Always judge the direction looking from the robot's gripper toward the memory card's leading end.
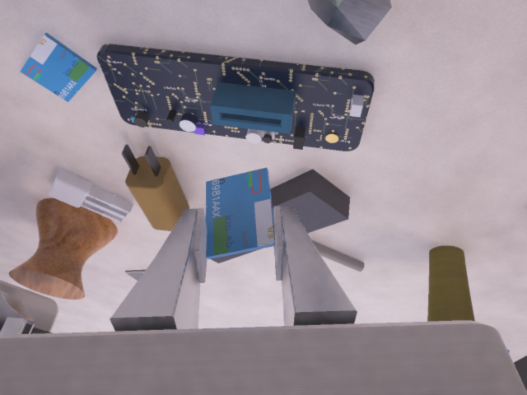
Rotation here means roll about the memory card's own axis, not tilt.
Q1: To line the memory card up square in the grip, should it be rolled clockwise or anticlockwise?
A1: clockwise
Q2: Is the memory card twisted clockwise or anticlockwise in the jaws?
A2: anticlockwise
